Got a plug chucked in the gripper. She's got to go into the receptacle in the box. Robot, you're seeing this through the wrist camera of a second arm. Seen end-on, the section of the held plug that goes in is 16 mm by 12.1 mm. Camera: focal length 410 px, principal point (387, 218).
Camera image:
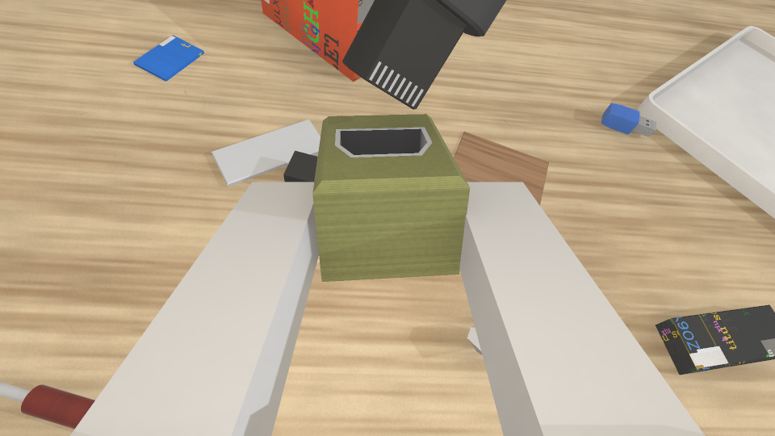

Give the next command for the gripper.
Swing the plug's tail end 31 degrees to the left and 11 degrees toward the viewer, pivoting on its tip. Roll it 10 degrees clockwise, as seen from its tail end. Shift the plug 7.5 mm toward the viewer. Then push it straight in.
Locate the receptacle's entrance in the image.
(383, 141)
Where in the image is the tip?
(382, 88)
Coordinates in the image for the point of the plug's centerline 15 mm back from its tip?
(423, 16)
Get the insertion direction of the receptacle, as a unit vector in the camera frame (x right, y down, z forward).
[0.00, 0.85, 0.53]
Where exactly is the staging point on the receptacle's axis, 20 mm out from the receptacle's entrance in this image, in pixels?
(383, 26)
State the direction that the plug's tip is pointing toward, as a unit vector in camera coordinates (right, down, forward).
[-0.52, 0.80, 0.29]
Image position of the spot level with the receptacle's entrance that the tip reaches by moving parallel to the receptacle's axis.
(382, 127)
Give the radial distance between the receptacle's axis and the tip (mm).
7.6 mm
